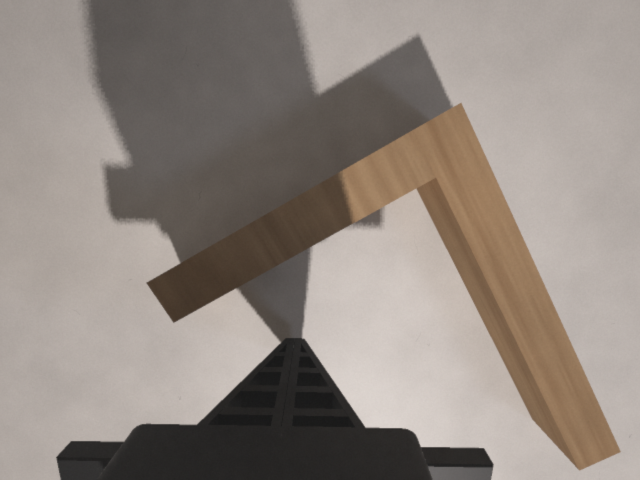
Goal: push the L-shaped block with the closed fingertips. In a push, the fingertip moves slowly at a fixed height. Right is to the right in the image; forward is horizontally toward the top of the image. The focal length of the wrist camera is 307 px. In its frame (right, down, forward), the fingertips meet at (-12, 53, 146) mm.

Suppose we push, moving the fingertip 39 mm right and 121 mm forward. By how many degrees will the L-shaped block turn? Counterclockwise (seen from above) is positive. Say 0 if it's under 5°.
-37

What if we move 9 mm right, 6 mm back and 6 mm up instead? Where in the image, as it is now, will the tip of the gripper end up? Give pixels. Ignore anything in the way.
(314, 368)

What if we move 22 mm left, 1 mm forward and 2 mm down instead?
(249, 345)

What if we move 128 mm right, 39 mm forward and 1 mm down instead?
(573, 271)

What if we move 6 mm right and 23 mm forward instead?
(306, 305)

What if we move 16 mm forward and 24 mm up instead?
(289, 344)
